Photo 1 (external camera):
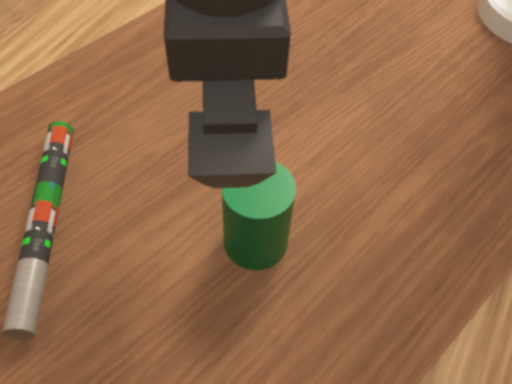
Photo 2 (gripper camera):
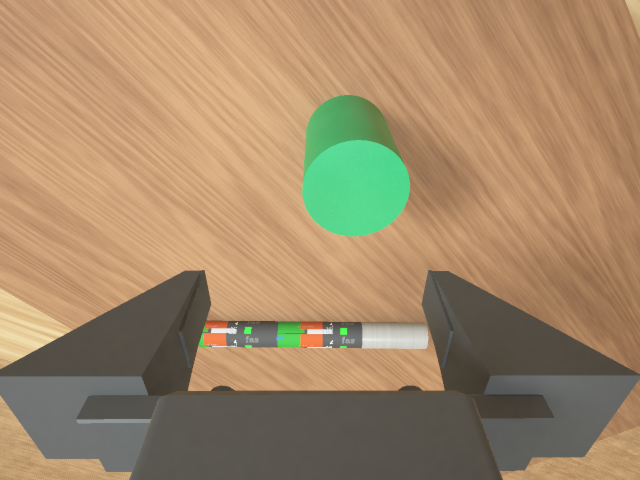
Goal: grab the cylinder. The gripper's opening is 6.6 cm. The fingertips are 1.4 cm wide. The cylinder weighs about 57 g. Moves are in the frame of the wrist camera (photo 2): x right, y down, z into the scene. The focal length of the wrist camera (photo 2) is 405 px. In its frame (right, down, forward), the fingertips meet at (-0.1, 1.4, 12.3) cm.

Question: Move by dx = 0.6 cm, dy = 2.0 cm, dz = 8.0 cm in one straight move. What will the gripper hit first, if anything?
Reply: Nothing

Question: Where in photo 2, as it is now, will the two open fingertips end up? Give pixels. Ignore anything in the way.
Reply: (264, 309) and (396, 309)

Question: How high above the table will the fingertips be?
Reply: 3.6 cm

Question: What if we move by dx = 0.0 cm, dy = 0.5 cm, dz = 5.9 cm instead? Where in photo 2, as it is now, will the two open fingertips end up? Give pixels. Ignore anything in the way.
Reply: (244, 283) and (391, 283)

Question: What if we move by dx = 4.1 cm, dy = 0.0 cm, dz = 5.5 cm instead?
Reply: (335, 272) and (484, 272)

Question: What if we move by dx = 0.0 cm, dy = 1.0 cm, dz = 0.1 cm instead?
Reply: (209, 317) and (423, 317)

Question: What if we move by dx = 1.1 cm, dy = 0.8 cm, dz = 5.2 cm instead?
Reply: (267, 292) and (419, 292)

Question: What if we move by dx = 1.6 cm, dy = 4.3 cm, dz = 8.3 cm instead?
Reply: (284, 352) and (413, 352)

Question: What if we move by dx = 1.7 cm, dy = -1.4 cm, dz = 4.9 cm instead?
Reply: (280, 241) and (435, 241)

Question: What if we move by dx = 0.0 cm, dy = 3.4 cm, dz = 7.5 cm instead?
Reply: (250, 339) and (385, 339)
